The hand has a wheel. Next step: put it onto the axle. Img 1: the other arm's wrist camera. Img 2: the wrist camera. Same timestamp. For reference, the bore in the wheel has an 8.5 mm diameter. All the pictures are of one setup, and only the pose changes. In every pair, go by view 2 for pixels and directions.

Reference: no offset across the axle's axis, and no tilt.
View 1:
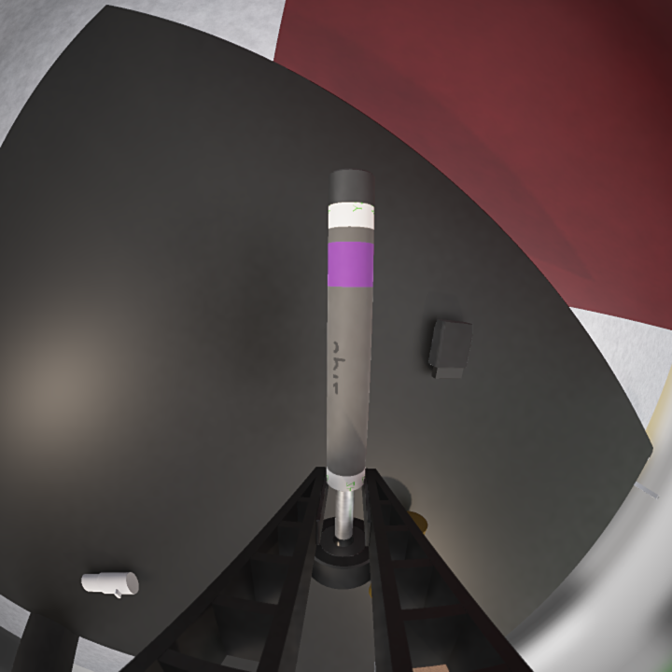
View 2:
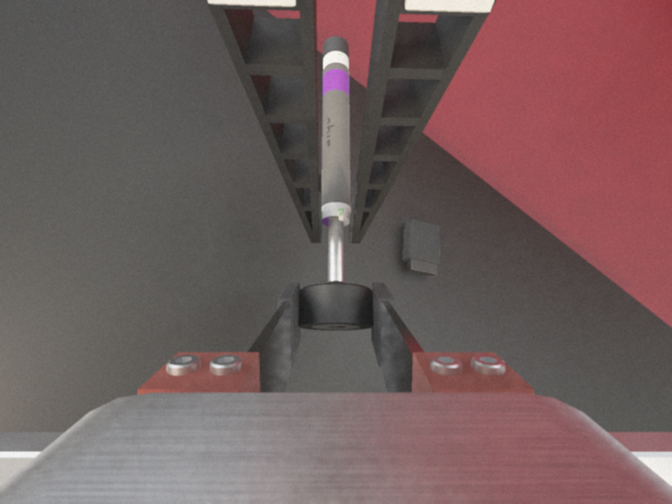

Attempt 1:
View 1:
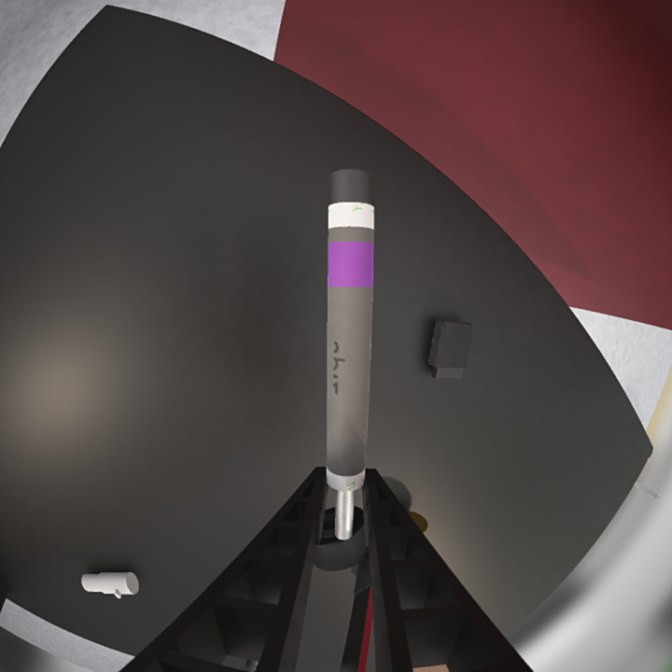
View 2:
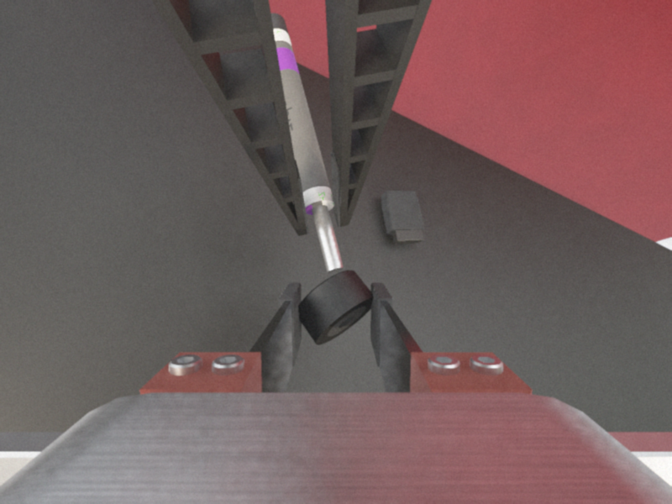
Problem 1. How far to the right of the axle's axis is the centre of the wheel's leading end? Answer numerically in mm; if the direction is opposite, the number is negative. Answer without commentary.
-6.4

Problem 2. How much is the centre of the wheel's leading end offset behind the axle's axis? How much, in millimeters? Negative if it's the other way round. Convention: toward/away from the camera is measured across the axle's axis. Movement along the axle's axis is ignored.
11.6

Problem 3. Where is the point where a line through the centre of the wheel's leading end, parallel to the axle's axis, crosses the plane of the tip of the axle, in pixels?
[322, 279]

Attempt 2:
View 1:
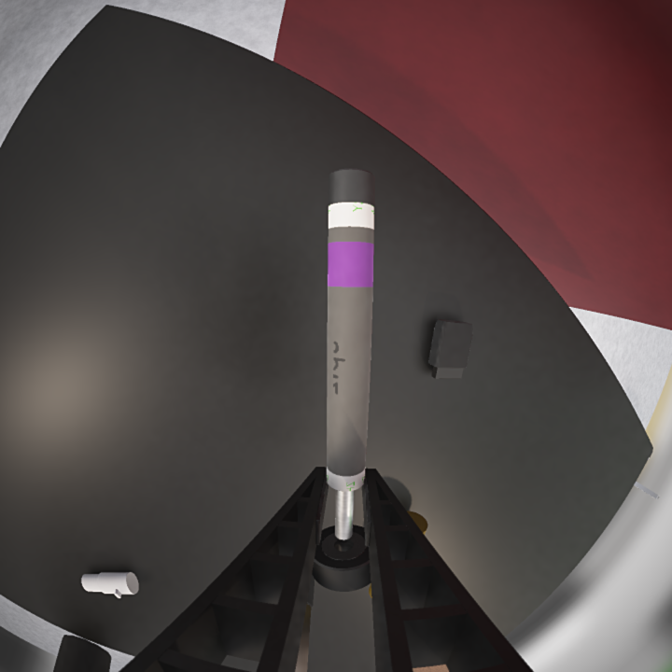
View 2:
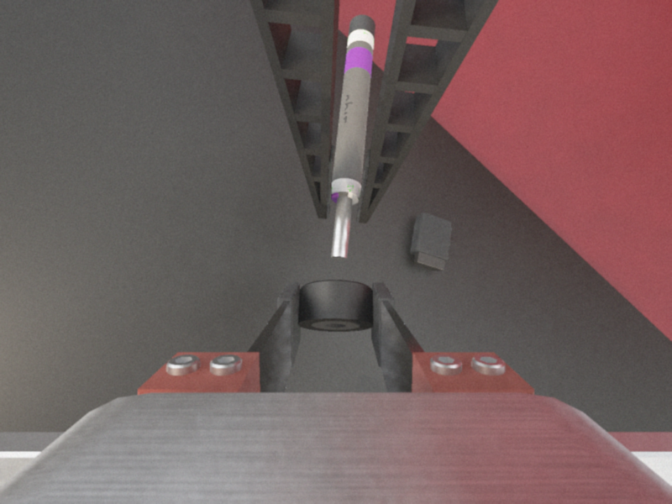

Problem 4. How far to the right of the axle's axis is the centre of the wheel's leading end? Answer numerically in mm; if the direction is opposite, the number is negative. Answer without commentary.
0.2

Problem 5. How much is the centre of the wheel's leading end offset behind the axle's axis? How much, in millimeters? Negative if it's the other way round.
5.2

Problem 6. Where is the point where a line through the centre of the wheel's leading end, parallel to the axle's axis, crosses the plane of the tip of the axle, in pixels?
[339, 261]

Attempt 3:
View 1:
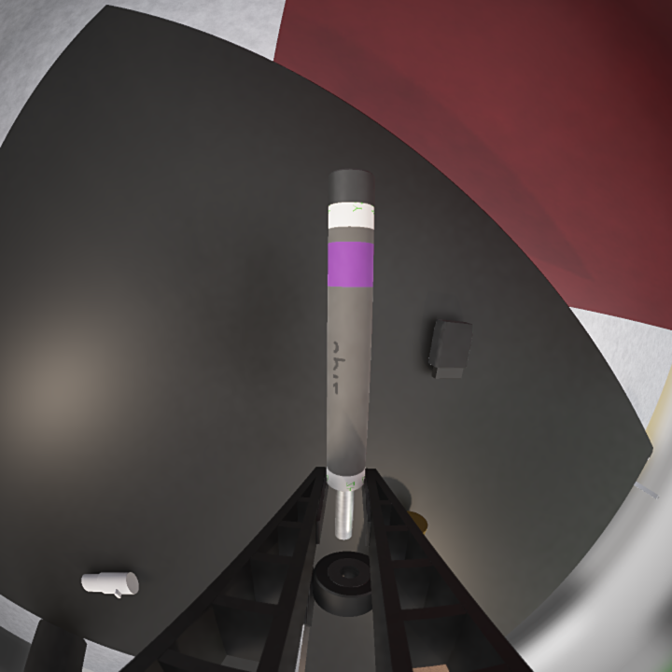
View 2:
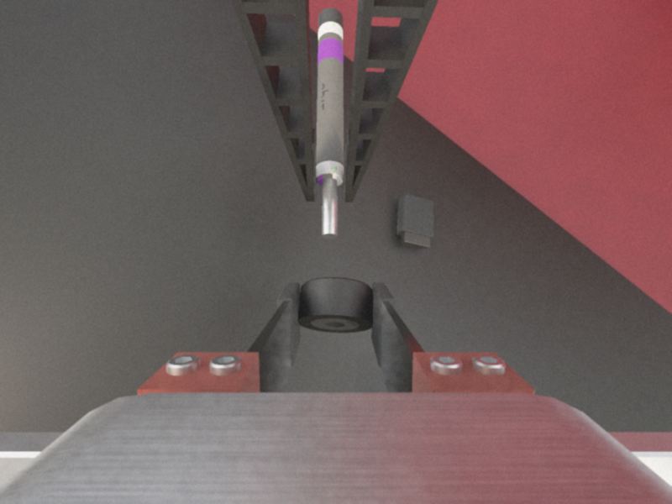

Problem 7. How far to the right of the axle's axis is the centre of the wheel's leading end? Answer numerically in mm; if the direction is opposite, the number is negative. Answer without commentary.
3.3

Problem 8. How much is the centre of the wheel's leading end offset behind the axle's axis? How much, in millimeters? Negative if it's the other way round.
-1.2

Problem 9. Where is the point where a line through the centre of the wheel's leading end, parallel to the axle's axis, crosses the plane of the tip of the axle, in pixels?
[336, 235]

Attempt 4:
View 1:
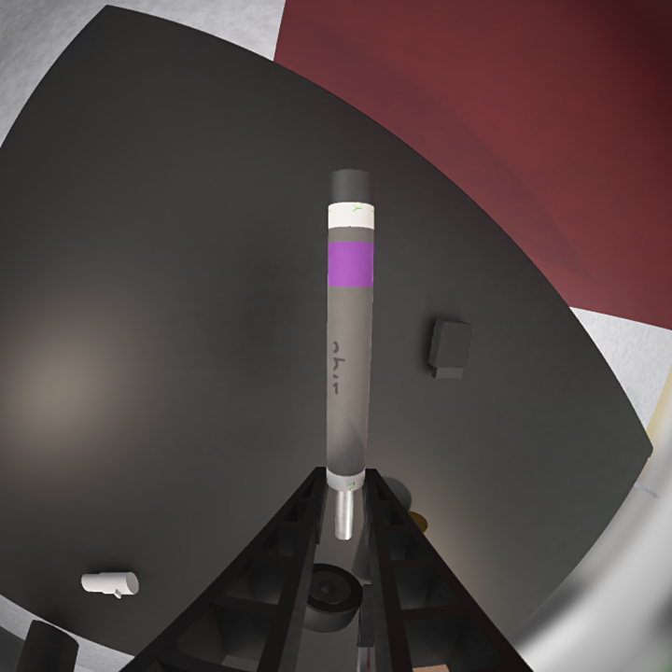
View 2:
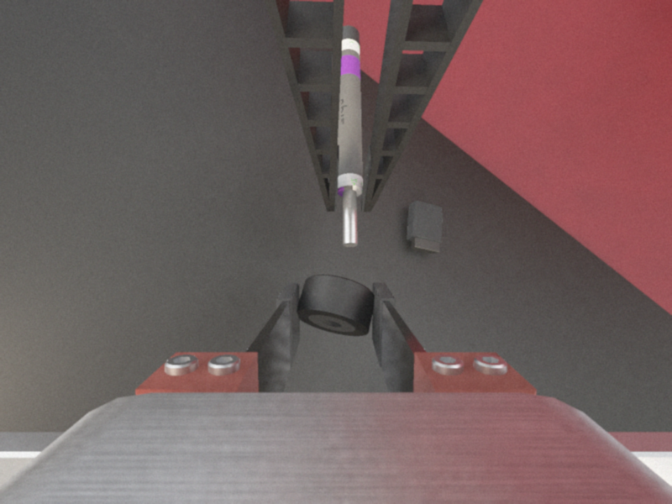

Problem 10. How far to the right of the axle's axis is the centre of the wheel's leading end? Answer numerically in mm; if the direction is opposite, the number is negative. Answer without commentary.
-4.7

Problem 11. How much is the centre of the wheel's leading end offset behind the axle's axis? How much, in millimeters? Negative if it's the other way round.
-11.1

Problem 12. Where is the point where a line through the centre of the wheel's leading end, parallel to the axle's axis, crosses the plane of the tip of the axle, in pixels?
[340, 237]

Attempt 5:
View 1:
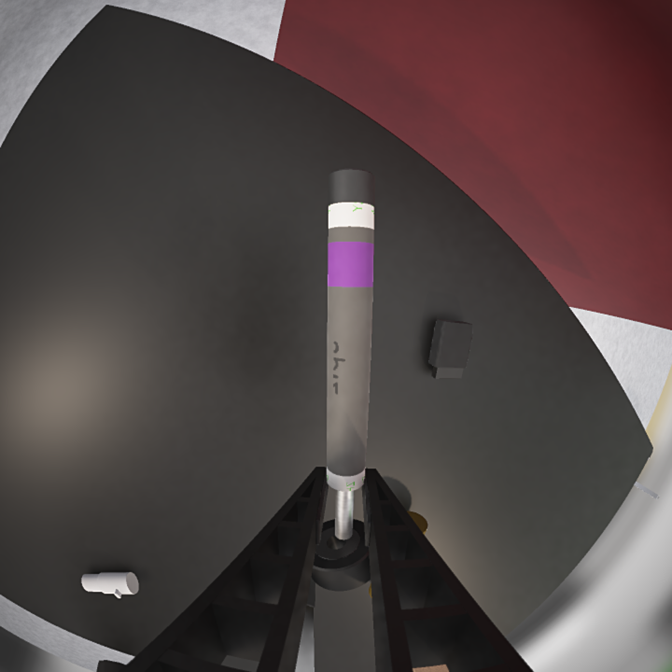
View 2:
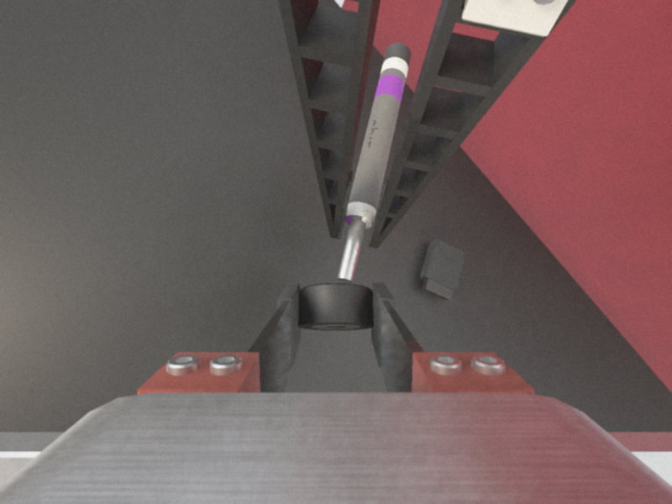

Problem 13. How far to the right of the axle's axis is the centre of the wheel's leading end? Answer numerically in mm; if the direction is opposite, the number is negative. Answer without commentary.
-2.7

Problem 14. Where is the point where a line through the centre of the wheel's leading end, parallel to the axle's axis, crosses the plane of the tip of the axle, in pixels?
[338, 278]
